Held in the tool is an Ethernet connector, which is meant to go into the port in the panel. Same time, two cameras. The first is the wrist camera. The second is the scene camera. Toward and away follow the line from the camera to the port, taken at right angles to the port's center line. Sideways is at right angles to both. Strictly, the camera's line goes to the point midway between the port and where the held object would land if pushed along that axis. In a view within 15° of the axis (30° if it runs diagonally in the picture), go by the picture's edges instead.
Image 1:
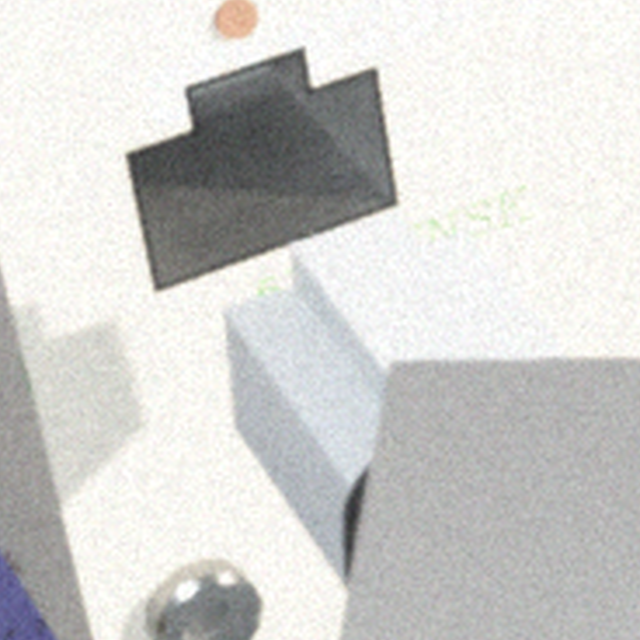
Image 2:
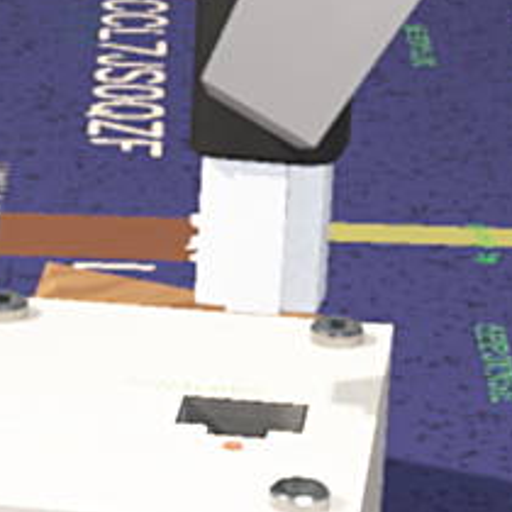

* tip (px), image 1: [347, 326]
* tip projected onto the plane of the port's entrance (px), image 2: [255, 410]
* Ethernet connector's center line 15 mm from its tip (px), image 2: [269, 149]
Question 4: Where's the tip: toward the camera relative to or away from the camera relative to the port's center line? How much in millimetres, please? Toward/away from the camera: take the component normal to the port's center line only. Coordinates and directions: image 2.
away, 1.1 mm
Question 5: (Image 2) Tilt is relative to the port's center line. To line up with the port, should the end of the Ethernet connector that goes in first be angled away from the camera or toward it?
away
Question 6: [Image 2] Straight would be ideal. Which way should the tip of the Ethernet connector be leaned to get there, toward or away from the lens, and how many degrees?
Away from the lens, 6°
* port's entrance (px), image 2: [242, 414]
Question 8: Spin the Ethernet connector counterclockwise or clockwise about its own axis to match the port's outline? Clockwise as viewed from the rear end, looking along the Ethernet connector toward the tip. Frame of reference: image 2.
counterclockwise
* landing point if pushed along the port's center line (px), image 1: [246, 210]
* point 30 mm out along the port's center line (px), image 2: [255, 120]
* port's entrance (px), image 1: [265, 179]
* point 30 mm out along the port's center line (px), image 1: [560, 510]
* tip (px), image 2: [260, 301]
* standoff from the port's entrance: 11.5 mm
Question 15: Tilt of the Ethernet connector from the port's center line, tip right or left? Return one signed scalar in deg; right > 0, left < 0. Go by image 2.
-1
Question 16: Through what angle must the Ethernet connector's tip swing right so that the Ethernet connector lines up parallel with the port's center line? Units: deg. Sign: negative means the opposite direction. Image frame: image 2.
1
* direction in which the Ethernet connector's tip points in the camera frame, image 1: [-0.46, -0.60, 0.65]
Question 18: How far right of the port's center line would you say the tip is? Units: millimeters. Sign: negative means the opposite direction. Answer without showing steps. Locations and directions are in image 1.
-1.6
